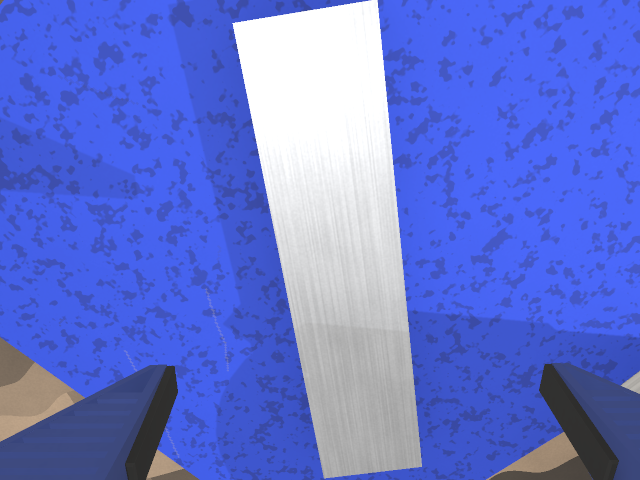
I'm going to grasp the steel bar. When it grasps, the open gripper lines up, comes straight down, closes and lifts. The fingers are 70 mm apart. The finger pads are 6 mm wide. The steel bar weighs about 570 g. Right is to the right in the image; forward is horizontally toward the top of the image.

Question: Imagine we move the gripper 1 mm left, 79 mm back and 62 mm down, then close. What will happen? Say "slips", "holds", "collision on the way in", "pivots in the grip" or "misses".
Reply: pivots in the grip

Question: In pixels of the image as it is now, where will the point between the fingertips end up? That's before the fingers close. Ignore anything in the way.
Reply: (336, 443)

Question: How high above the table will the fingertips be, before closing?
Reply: 8 mm
